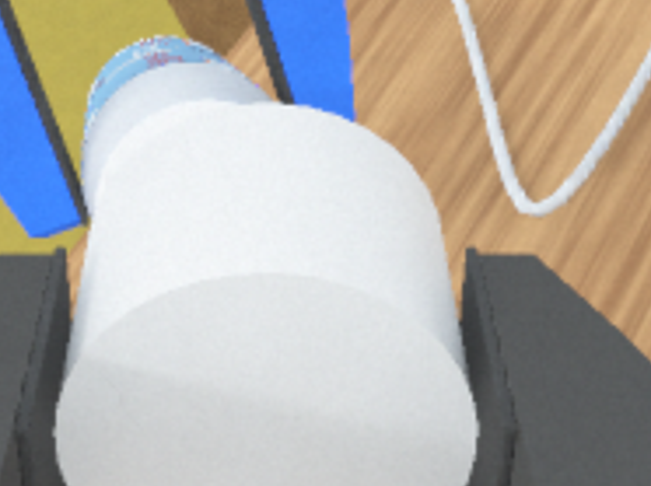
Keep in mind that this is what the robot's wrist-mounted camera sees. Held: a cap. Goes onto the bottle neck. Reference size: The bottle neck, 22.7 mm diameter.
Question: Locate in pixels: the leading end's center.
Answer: [266, 256]

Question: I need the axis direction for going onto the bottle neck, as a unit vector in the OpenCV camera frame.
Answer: [-0.11, -0.15, 0.98]

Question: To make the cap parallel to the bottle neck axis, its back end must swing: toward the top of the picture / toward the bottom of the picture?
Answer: Up

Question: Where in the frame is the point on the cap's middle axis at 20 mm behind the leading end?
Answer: [266, 424]

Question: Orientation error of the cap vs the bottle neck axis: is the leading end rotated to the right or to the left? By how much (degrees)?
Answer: Right, 6 degrees

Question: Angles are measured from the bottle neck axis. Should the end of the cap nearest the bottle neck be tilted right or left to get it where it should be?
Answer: left

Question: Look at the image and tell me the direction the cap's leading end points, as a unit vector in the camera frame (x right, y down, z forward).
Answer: [0.00, -0.53, 0.85]

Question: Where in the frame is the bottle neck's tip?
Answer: [207, 211]

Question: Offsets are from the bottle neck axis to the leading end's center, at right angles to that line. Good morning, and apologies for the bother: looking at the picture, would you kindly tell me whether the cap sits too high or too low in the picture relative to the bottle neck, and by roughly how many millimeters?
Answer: Too high, by 1.9 mm

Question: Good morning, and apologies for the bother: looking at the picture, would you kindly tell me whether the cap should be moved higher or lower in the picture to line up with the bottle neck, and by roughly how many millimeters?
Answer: Lower, by 1.9 mm

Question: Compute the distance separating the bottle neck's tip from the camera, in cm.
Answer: 14.6 cm

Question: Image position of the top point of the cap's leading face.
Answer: [266, 101]

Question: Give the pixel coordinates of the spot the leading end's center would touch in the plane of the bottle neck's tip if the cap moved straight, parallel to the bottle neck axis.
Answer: [230, 192]

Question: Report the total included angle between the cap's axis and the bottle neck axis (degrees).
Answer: 24 degrees
